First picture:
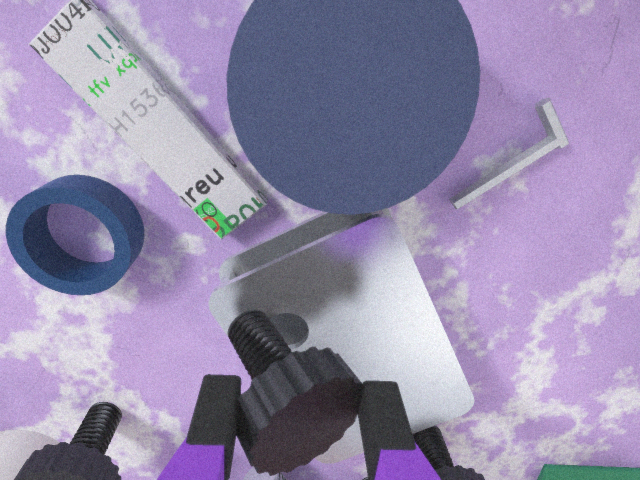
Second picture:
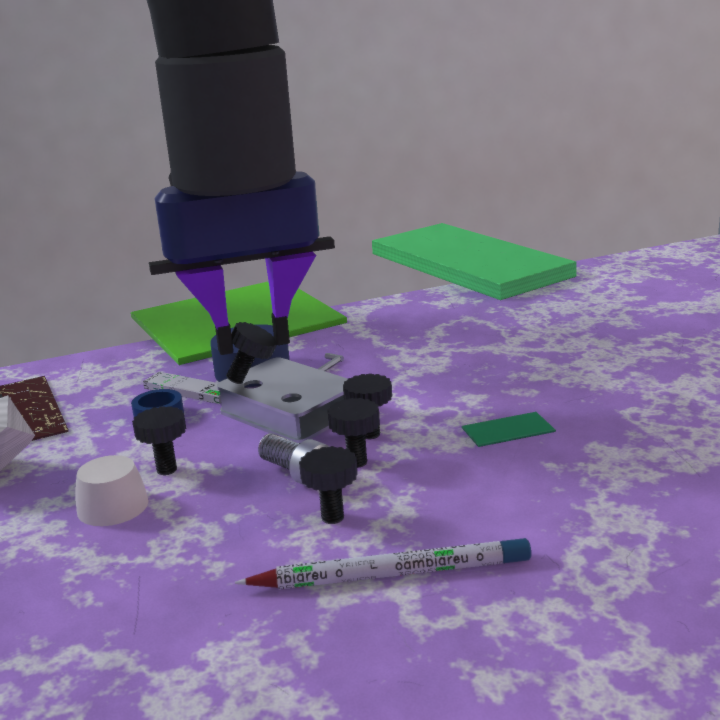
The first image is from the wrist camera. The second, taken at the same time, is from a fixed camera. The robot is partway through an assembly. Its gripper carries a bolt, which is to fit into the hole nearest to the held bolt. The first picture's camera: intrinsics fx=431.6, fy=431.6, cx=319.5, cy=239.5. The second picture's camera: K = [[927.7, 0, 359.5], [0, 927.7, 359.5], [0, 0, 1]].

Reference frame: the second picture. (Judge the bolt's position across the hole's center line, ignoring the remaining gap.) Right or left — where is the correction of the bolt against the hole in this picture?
Right
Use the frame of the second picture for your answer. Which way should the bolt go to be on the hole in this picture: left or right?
right
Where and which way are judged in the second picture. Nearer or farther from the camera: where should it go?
nearer
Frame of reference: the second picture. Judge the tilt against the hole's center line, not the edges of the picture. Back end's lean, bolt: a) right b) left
a
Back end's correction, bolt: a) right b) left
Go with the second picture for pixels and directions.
b
